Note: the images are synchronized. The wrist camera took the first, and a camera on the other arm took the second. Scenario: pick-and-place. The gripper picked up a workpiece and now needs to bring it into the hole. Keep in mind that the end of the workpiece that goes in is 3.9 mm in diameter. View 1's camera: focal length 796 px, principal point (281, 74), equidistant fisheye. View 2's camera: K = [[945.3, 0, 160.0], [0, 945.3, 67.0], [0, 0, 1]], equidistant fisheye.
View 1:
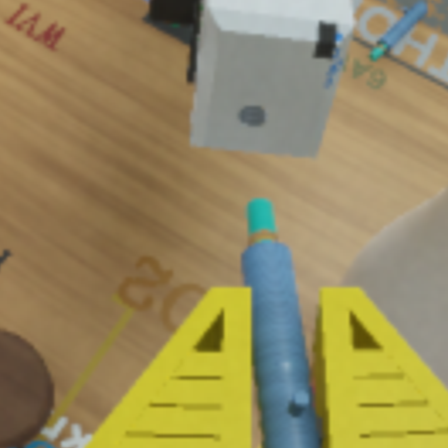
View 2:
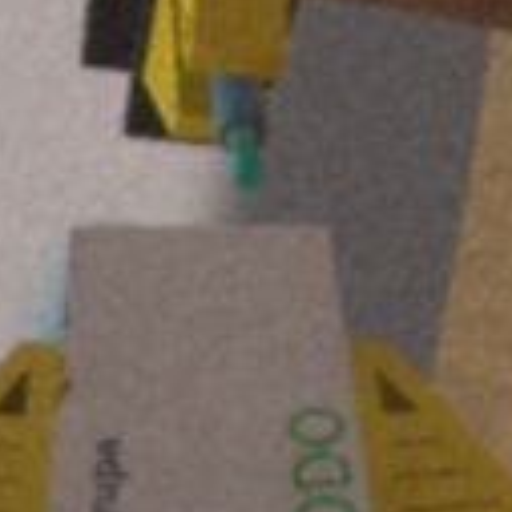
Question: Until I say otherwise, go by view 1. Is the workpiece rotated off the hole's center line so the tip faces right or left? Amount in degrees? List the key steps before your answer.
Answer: Tip at (259, 206)
30 mm back along its center line: (284, 397)
If it were straight, that would be at (260, 399)
The difference has a component of 24.2 px right
At about 8.46 px/mm, that's 24.2 / 8.46 = 2.9 mm
Its tail end leans asin(2.9 / 30) = 6° that way, so its tip points left
Answer: 6° left
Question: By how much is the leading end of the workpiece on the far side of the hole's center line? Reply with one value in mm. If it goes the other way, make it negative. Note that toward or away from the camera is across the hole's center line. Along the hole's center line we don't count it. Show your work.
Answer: View 1: tip at (259, 206), hole at (253, 116)
View 2: tip at (247, 178), hole at (230, 263)
Let g be the gap along the axis, d the offset away from view 1's camera, and s the offset to the right in view 1
s ≈ 0.9 mm
In view 1 it looks 12.7 mm out along the axis: 0.69 g + 0.72 d = 12.7
In view 2 it looks 2.9 mm across the axis (right is positive): 0.97 d - 0.24 s = 2.9
Solving: g = 15.1 mm, d = 3.2 mm
Answer: 3.2
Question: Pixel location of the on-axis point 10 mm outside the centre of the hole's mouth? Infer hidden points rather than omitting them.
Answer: (252, 164)
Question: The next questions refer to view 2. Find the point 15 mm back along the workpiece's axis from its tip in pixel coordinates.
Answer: (238, 109)
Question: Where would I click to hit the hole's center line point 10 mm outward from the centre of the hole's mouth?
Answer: (226, 200)
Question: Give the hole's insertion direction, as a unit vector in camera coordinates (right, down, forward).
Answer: [0.00, 0.63, -0.78]
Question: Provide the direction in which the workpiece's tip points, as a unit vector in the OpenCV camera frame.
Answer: [0.02, 0.55, -0.83]
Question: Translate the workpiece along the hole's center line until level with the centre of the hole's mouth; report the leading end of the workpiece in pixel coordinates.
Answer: (255, 270)
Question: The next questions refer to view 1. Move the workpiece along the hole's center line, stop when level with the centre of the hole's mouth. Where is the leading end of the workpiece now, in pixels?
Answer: (258, 131)
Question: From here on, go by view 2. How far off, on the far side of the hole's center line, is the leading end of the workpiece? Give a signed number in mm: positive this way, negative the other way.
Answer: 1.7
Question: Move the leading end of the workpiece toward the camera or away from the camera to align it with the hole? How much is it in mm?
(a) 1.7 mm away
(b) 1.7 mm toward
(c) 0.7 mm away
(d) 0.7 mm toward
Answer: b
